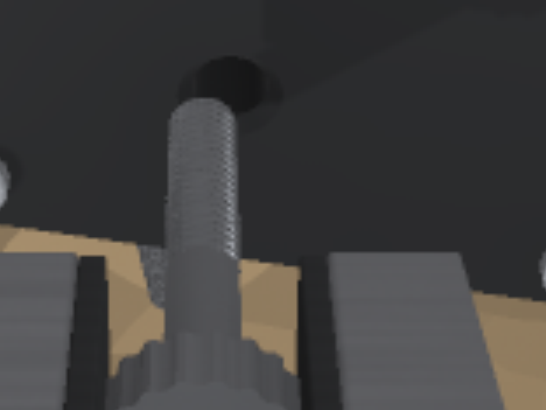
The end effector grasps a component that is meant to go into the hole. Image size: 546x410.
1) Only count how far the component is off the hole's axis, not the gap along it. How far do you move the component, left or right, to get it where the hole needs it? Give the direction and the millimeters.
2.4 mm right

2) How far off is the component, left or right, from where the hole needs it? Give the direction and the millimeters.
2.4 mm left

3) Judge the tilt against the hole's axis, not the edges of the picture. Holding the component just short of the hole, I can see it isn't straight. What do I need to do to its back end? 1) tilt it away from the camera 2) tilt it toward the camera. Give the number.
1

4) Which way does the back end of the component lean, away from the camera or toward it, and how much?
Toward the camera, 2.3 degrees.

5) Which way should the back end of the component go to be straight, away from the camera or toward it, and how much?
Away from the camera, 2.3 degrees.

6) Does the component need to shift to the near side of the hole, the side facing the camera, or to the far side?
near

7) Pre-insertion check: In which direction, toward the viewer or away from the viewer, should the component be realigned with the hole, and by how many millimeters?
Toward the viewer, 2.0 mm
